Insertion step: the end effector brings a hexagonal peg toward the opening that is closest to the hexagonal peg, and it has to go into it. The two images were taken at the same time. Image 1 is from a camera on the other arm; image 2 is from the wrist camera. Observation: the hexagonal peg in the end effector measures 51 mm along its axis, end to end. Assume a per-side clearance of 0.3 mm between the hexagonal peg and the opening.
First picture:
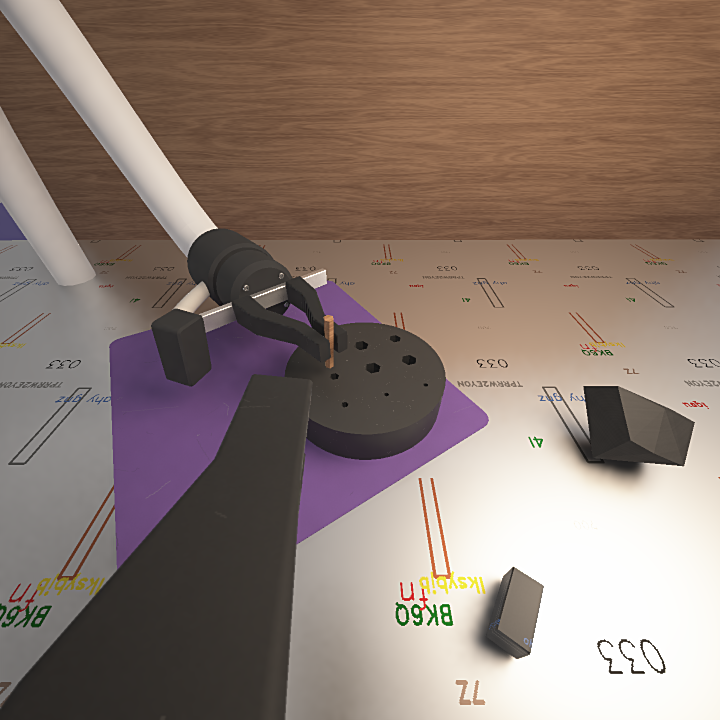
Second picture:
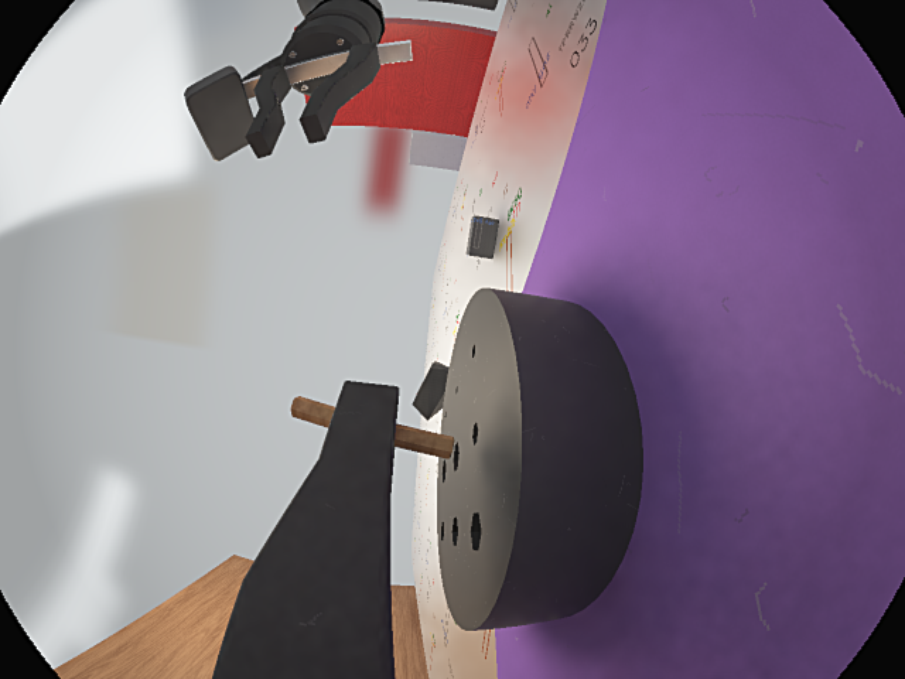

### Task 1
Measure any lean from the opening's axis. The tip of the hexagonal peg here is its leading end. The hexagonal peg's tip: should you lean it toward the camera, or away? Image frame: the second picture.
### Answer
away
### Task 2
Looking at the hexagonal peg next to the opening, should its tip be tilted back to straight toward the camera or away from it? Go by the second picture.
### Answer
Its tip should be tilted back away from the camera.
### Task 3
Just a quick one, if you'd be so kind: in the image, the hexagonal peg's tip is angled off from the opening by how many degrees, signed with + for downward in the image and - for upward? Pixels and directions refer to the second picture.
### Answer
+9°
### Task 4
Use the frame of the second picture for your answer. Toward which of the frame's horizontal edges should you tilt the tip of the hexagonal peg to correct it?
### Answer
Toward the top edge
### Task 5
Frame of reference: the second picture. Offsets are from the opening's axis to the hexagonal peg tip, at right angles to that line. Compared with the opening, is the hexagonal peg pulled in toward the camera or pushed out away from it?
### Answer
Pulled in
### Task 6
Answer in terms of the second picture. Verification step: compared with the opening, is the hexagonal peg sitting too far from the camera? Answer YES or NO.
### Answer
NO
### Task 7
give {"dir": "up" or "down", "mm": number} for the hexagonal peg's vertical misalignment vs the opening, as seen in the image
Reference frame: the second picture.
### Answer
{"dir": "down", "mm": 5}
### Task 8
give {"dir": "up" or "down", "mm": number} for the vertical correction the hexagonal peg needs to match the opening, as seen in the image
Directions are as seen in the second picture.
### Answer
{"dir": "up", "mm": 5}
